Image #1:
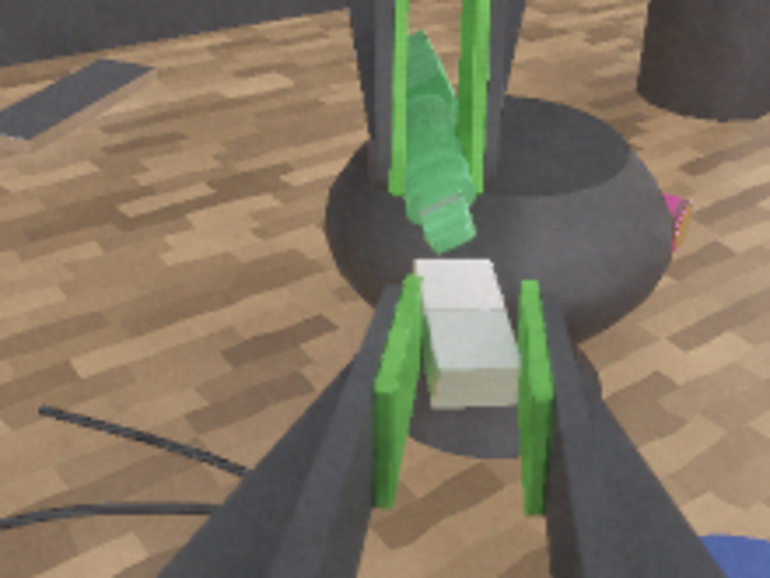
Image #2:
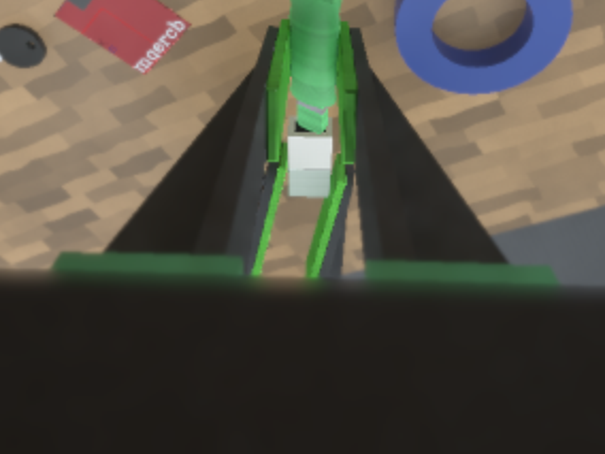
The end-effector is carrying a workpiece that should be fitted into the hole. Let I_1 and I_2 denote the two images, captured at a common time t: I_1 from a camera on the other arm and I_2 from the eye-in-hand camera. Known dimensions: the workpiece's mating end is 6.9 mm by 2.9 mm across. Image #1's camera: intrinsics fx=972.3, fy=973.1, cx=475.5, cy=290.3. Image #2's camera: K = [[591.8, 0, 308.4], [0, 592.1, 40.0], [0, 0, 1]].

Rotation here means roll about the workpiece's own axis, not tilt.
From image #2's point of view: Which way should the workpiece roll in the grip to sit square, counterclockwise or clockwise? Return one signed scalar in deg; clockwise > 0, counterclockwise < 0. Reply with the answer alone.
-31

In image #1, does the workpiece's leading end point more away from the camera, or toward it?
Toward
